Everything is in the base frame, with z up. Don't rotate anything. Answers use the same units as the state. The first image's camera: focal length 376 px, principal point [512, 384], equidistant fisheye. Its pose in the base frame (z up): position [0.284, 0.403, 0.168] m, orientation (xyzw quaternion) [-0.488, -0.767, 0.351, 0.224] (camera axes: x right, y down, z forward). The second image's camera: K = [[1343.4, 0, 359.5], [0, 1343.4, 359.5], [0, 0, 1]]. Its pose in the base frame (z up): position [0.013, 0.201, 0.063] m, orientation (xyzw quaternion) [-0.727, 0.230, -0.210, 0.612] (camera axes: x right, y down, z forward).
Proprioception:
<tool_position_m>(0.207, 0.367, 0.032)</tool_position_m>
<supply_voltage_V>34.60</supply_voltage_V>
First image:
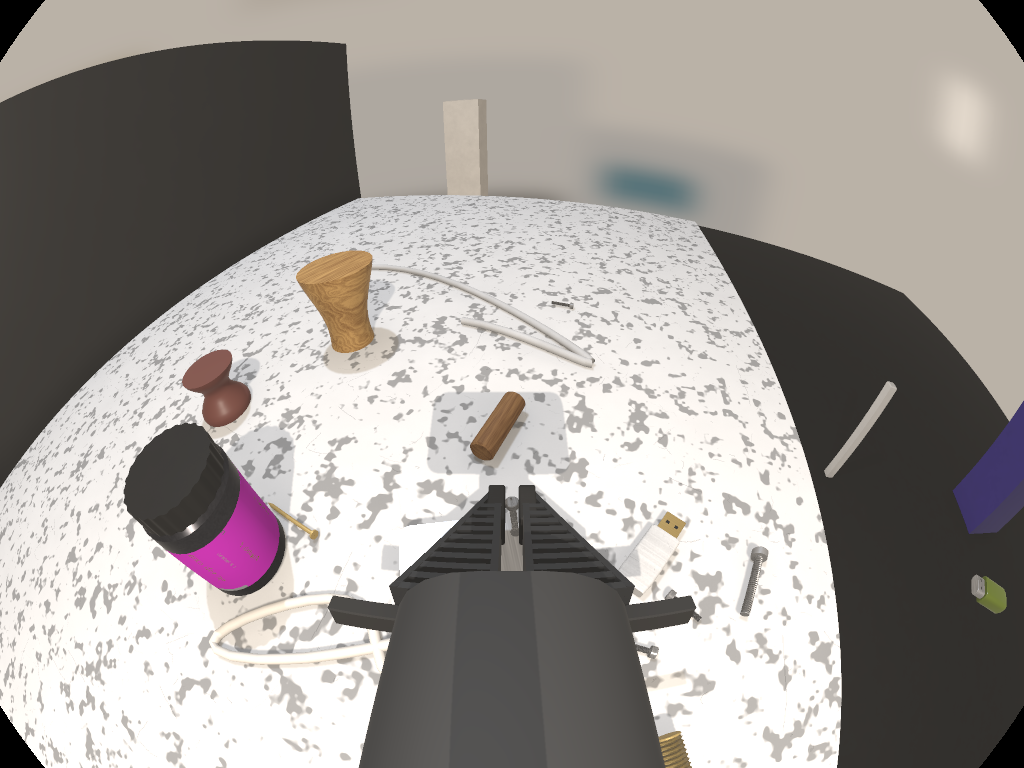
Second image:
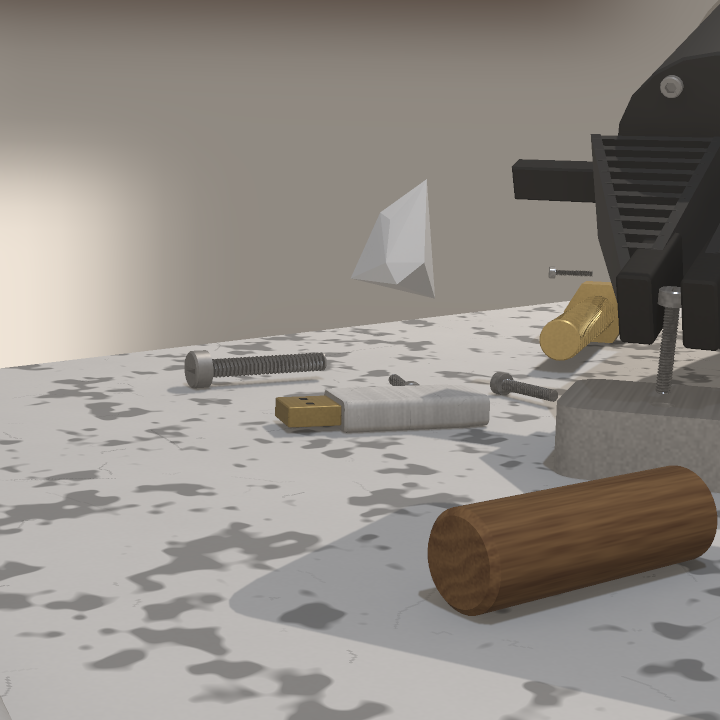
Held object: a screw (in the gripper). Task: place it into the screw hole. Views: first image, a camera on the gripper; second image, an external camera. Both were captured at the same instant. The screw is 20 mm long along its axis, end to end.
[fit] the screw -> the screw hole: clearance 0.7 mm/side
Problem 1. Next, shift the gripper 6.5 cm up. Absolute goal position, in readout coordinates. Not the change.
(0.207, 0.367, 0.097)
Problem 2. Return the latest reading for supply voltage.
34.60 V
